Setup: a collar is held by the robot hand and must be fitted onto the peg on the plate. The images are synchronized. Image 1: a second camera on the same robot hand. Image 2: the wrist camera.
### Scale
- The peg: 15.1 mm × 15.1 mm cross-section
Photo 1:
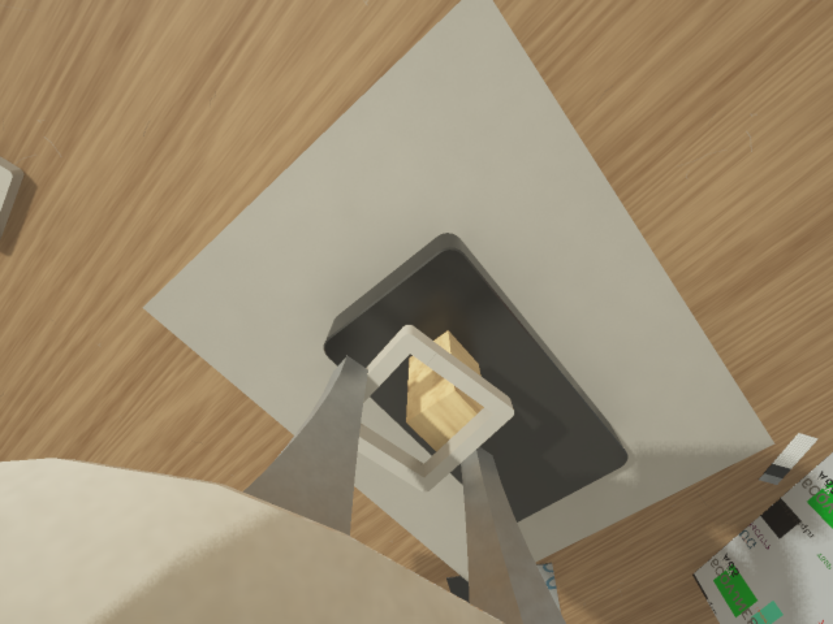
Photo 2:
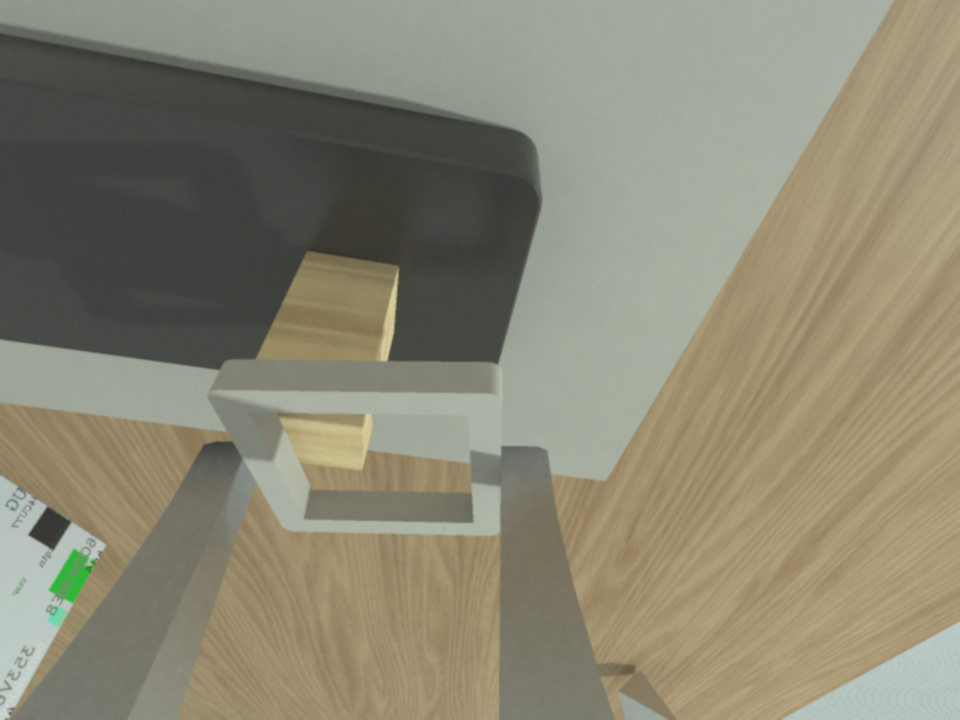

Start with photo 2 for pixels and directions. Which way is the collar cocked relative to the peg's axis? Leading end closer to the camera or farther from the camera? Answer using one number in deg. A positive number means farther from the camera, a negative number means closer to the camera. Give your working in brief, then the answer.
If it were straight, the collar would be seen about 54° from end-on
It's seen about 55° from end-on
Its tail end leans 55 - 54 = 1° farther from the camera, so its leading end points closer to the camera
=> -1
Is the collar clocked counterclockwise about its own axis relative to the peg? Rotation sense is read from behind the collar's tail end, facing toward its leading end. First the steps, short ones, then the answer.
Across its leading end, its midline runs from (262, 441) to (500, 444)
Matched to the peg, that would run from (257, 427) to (498, 457)
So it's rolled about 11° counterclockwise
=> Yes
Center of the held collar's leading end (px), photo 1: (417, 407)
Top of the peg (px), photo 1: (449, 426)
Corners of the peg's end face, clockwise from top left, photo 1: (406, 422), (454, 390), (492, 429), (444, 459)
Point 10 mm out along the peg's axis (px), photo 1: (451, 454)
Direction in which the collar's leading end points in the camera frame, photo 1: [0.00, -0.41, 0.91]
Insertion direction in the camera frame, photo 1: [0.01, -0.42, 0.91]
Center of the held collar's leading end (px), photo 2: (380, 442)
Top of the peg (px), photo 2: (307, 432)
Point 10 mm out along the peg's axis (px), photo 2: (285, 496)
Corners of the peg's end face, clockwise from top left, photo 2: (242, 387), (364, 403), (362, 470), (256, 457)
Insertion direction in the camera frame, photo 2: [0.04, -0.70, 0.72]
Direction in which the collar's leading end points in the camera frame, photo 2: [0.03, -0.72, 0.70]
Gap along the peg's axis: 1.4 mm
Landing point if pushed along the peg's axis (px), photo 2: (382, 434)
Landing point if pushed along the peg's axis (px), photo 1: (417, 403)
